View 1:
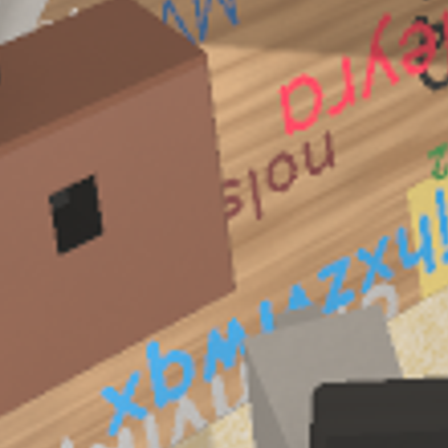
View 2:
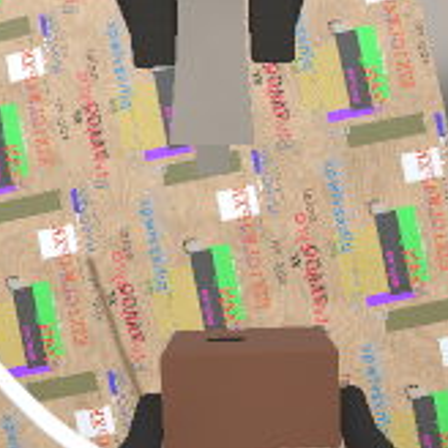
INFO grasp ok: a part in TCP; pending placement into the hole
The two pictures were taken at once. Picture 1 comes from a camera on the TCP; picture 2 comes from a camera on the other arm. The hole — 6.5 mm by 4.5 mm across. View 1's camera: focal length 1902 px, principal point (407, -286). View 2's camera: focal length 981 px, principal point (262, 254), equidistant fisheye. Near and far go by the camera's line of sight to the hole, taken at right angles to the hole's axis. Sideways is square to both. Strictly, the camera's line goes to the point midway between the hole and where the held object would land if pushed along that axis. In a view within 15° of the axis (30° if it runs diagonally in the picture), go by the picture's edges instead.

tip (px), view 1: (297, 336)
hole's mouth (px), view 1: (76, 215)
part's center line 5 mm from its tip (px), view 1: (313, 378)
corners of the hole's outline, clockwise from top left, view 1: (49, 195), (93, 175), (102, 233), (59, 255)
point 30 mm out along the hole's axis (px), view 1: (261, 386)
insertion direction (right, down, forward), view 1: [-0.62, -0.26, 0.74]
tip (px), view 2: (213, 171)
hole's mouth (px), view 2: (225, 339)
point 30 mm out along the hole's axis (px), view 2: (219, 160)
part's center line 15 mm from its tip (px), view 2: (212, 86)
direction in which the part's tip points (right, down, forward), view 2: [-0.01, 0.92, 0.39]
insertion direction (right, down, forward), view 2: [0.04, 1.00, 0.04]
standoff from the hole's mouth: 28.4 mm
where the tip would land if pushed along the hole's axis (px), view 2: (219, 336)
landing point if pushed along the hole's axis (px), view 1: (120, 182)

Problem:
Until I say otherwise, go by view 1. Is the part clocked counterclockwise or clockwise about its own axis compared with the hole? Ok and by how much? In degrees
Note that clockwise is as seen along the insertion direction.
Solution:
0 deg

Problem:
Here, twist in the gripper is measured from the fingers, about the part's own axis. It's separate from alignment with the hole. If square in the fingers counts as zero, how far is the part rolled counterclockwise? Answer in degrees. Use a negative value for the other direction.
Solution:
0

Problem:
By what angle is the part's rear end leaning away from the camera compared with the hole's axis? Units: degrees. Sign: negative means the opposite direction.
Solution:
-9

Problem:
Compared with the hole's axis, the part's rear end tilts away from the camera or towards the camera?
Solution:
towards

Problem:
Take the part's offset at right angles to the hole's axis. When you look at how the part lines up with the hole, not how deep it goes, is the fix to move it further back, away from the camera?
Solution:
No

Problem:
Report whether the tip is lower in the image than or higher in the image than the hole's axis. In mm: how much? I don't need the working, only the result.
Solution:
4.7 mm higher

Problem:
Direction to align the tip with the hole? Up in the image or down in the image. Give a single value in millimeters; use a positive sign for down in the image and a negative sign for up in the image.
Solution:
4.7

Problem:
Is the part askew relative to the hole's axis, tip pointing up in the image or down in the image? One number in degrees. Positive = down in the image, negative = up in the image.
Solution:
-19

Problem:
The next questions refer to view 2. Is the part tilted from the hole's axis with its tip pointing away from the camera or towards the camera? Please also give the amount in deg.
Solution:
21 deg away
